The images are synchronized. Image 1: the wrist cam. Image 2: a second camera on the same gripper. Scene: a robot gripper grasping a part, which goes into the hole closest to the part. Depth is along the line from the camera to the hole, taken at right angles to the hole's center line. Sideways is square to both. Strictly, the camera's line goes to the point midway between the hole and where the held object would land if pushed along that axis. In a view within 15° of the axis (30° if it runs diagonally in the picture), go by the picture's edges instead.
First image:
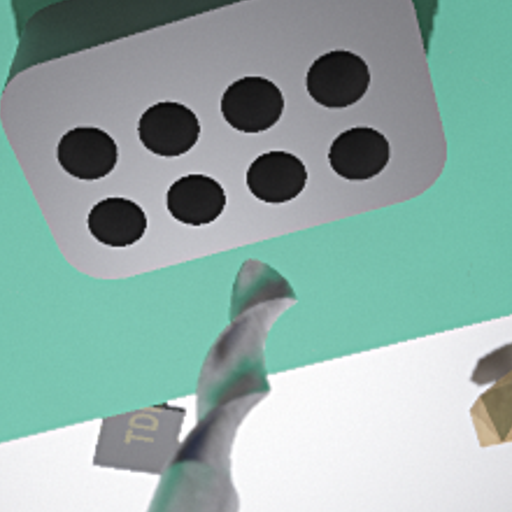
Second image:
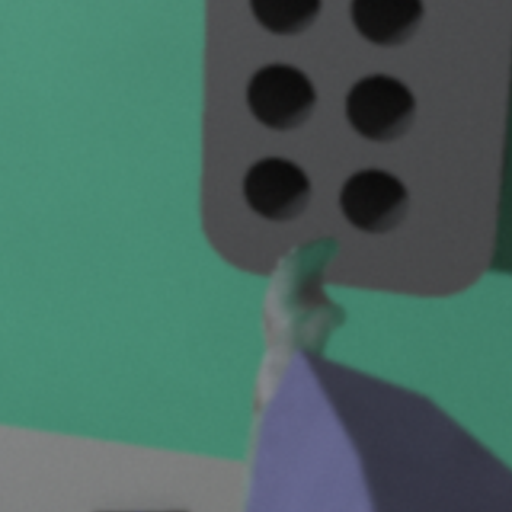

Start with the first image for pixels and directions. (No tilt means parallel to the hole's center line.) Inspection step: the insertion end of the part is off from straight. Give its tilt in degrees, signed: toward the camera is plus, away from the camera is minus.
-8°

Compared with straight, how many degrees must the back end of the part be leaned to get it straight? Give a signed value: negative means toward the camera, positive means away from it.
+8°

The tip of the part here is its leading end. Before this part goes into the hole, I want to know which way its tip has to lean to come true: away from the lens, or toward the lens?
Toward the lens

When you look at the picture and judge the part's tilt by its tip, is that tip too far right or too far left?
The tip is too far right.

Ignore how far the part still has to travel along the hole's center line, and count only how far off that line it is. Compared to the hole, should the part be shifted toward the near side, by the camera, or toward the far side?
Toward the near side, 1.0 mm.

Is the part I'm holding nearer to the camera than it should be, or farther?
It's farther than it should be.
